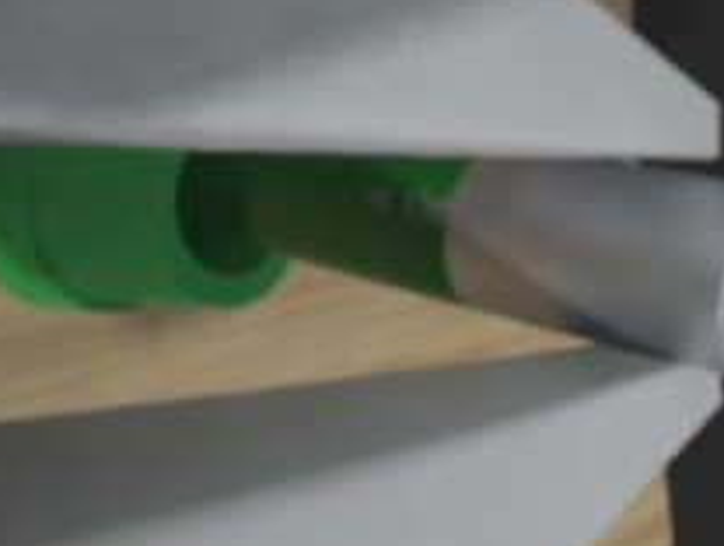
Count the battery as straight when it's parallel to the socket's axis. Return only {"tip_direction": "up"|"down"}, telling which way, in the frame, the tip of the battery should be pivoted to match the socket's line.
{"tip_direction": "down"}
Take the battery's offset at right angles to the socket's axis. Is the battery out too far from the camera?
No
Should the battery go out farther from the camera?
Yes
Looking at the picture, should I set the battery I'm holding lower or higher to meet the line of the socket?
lower
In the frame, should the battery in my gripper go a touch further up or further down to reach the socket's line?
down
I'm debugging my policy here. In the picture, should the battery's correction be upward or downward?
Downward
